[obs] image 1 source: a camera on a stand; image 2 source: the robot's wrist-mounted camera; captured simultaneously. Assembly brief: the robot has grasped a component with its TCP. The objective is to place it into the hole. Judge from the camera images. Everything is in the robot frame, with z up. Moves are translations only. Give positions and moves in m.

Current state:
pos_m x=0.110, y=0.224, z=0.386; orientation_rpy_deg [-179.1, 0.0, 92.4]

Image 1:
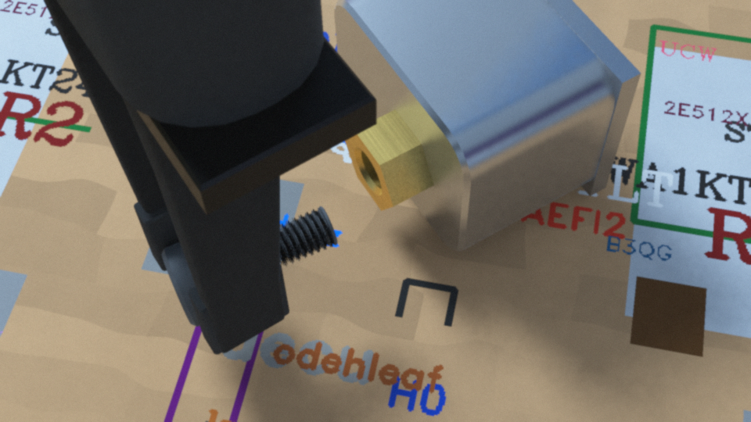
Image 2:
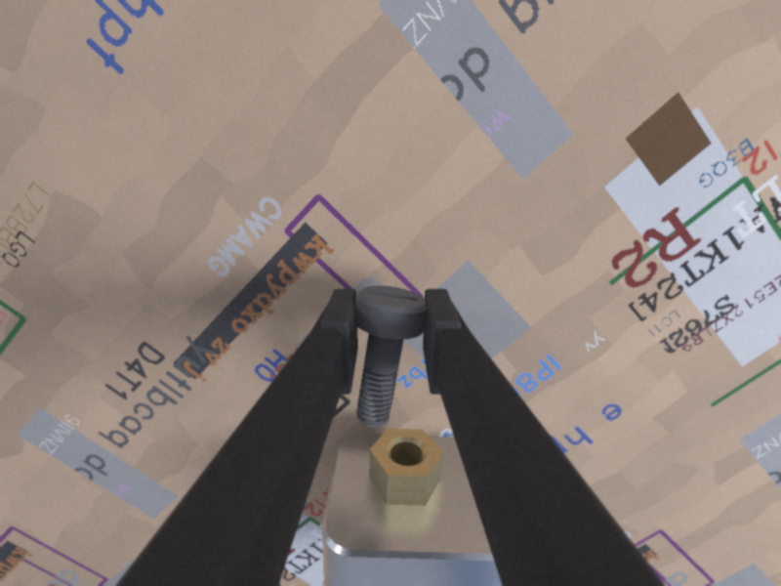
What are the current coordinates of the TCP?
x=0.110, y=0.224, z=0.386
